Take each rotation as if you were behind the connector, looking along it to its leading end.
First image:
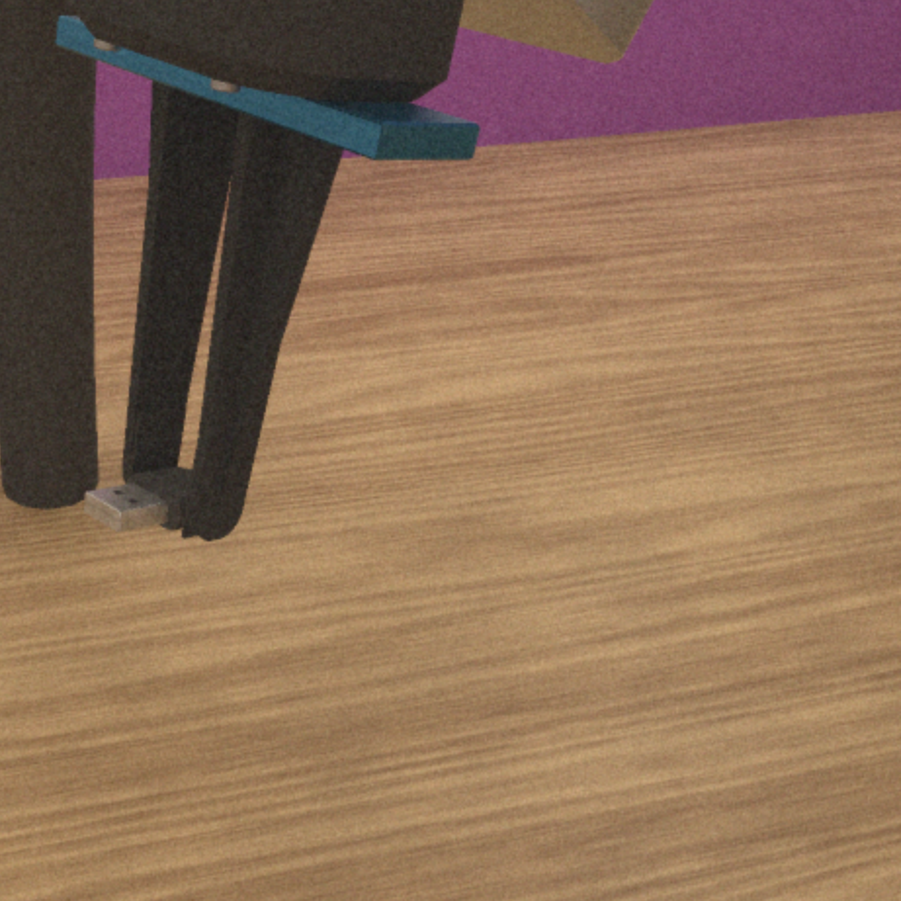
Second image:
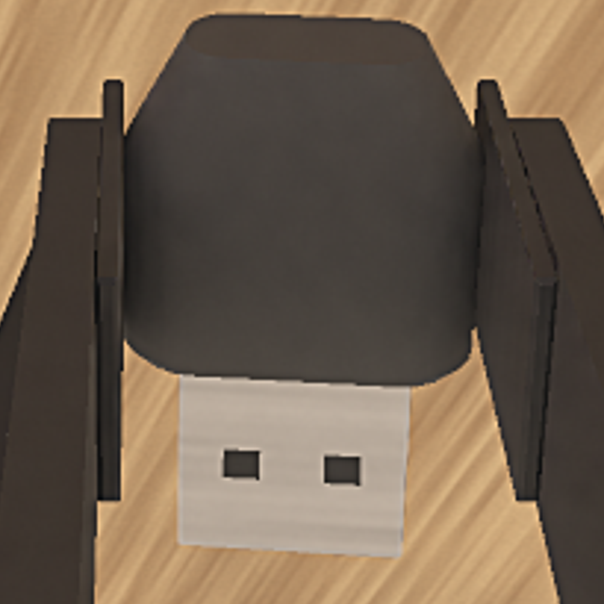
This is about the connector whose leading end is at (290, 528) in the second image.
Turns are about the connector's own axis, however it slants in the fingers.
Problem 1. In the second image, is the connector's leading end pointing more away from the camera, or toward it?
away
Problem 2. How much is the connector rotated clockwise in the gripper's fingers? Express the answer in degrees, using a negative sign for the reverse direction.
6
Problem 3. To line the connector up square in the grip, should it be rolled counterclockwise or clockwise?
counterclockwise
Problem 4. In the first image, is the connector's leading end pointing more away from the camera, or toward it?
toward
